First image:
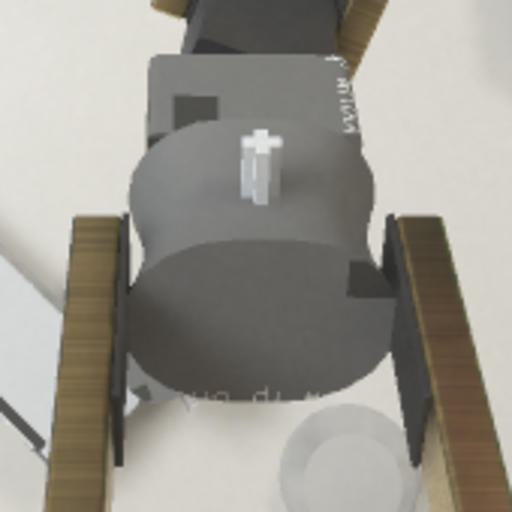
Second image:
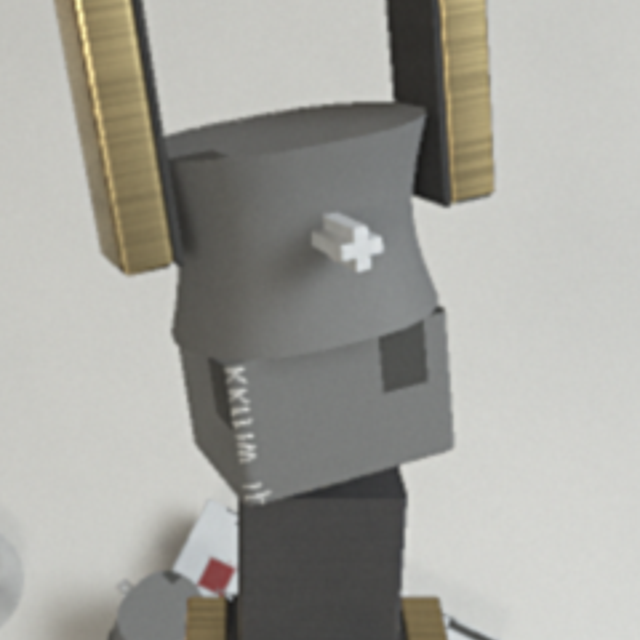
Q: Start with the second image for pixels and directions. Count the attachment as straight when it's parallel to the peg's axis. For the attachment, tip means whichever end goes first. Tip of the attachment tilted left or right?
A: Right
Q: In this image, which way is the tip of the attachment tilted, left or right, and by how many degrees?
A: Right, 8 degrees
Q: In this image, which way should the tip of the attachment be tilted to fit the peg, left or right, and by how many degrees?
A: Left, 8 degrees
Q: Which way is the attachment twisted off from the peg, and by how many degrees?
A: Counterclockwise, 19°
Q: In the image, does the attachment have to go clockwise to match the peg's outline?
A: Yes.
